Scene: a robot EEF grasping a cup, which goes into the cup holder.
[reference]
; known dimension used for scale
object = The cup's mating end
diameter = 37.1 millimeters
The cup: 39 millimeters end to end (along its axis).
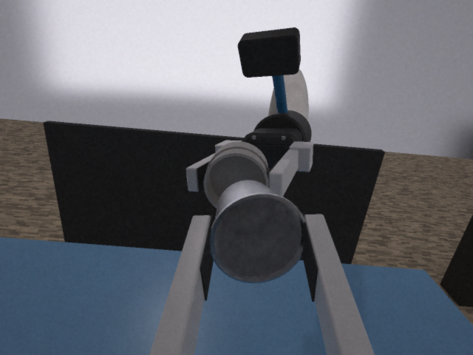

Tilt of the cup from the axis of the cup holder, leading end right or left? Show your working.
Leading end at (246, 208)
30 mm back along its center line: (255, 231)
If it were straight, that would be at (245, 231)
The difference has a component of 10.6 px right
At about 1.93 px/mm, that's 10.6 / 1.93 = 5.5 mm
Its rear end leans asin(5.5 / 30) = 11° that way, so its leading end points left
Final answer: Left
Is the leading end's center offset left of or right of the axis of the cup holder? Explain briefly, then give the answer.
Leading end at (246, 208), cup holder at (236, 185)
Gap along the axis ≈ 32.2 mm
Pushed straight in, it lands at (248, 190)
Its miss has a component of 12.7 px right
Scale that way ≈ 1.38 px/mm
Offset = 12.7 / 1.38 = 9.2 mm
Final answer: Right
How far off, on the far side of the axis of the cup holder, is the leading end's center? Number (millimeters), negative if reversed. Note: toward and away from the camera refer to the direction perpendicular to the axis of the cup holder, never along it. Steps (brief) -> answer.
Leading end at (246, 208), cup holder at (236, 185)
Gap along the axis ≈ 32.2 mm
Pushed straight in, it lands at (248, 190)
Its miss has a component of 4.1 px away from the camera
Scale that way ≈ 1.3 px/mm
Offset = 4.1 / 1.3 = 3.2 mm
Final answer: 3.2
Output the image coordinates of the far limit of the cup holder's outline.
(232, 212)
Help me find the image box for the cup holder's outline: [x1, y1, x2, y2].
[206, 156, 265, 212]
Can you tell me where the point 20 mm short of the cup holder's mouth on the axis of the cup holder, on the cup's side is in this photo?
(234, 194)
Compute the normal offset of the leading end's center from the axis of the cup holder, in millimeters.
9.7 mm
